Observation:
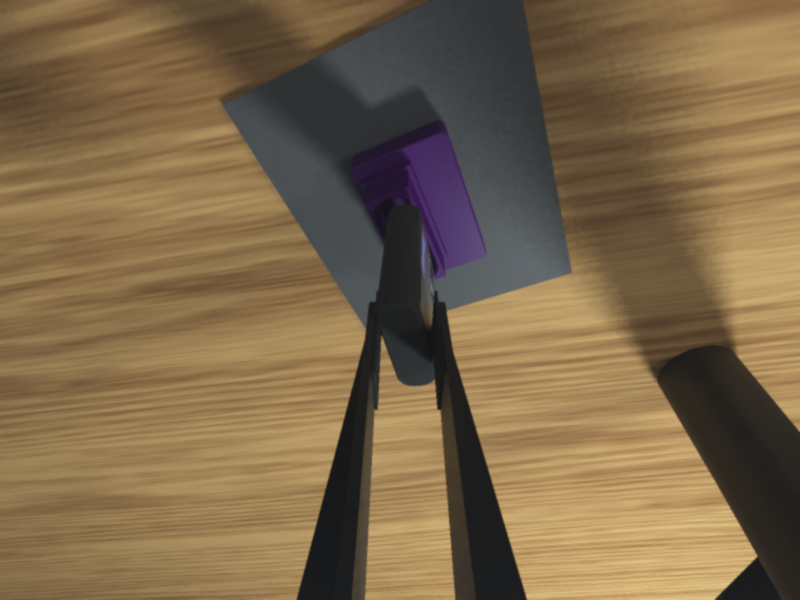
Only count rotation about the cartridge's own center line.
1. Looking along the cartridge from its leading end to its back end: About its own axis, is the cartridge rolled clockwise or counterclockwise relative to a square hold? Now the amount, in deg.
12 degrees clockwise
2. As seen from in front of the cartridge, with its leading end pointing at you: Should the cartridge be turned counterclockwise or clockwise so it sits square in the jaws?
Counterclockwise
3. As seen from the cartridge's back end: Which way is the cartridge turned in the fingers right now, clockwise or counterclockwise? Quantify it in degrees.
12 degrees counterclockwise
